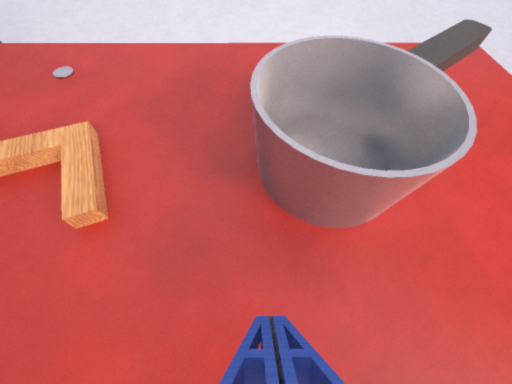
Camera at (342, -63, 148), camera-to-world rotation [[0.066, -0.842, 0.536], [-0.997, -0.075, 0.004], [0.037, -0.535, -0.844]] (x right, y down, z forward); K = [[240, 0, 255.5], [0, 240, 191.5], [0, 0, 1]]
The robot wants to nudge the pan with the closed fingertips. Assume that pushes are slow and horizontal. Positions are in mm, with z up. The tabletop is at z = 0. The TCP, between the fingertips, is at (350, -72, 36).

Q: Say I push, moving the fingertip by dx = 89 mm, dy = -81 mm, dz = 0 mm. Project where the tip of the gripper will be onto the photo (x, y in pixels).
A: (408, 166)

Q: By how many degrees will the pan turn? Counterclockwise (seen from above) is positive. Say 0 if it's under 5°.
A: 27

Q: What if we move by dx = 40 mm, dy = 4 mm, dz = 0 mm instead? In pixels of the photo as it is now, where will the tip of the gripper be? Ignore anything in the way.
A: (264, 232)

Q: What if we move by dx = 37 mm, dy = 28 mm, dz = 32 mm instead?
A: (206, 200)

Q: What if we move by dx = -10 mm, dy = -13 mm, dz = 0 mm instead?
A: (303, 355)

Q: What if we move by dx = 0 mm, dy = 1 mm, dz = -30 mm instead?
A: (262, 327)

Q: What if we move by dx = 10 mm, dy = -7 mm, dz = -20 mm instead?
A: (280, 304)

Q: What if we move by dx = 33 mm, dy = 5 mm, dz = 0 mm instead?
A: (262, 245)
